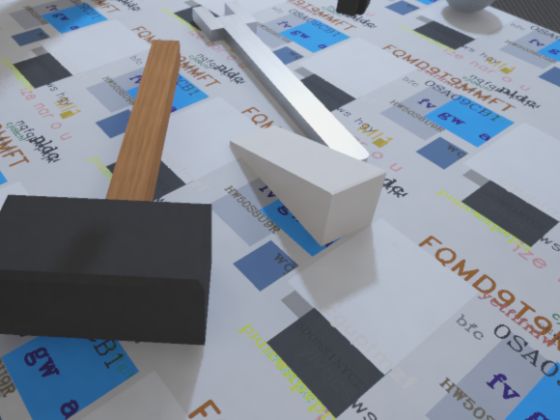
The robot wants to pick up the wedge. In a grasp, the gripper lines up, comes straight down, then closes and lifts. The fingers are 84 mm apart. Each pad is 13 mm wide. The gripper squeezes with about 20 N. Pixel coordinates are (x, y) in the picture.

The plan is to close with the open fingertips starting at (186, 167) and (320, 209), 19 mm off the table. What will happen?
A finger hits the wedge on the way in.
